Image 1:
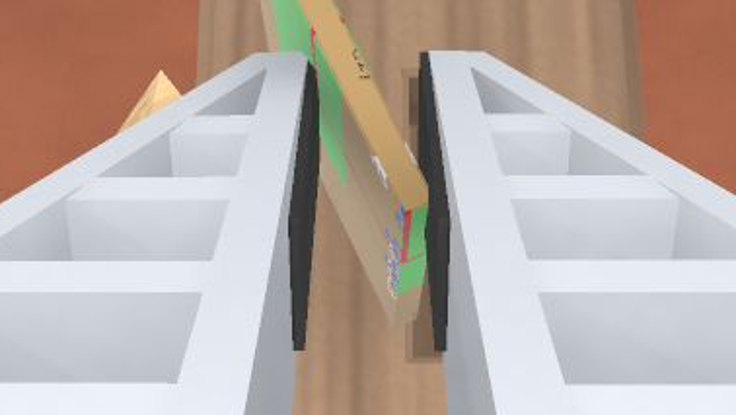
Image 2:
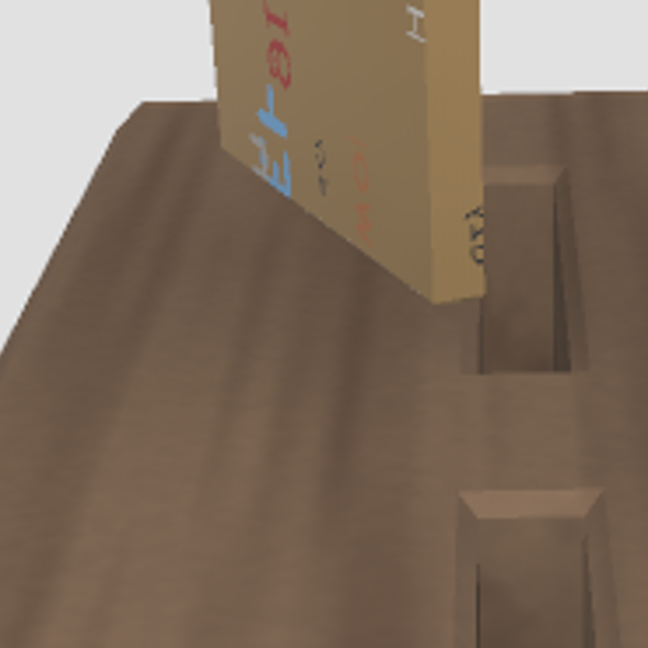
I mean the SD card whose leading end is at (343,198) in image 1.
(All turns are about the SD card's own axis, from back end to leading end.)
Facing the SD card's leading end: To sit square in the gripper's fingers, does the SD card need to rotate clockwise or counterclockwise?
counterclockwise
